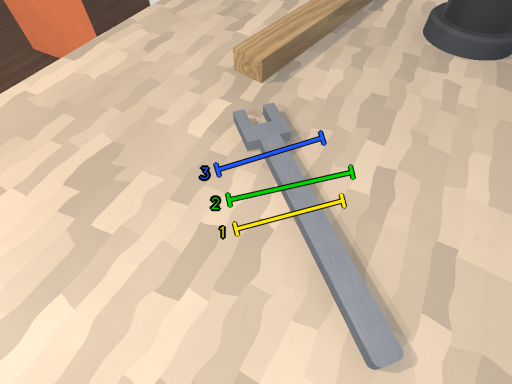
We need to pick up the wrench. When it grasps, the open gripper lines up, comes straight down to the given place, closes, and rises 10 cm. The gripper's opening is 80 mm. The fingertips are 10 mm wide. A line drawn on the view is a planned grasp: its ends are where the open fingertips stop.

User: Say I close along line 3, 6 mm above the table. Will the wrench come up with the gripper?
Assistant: Yes.
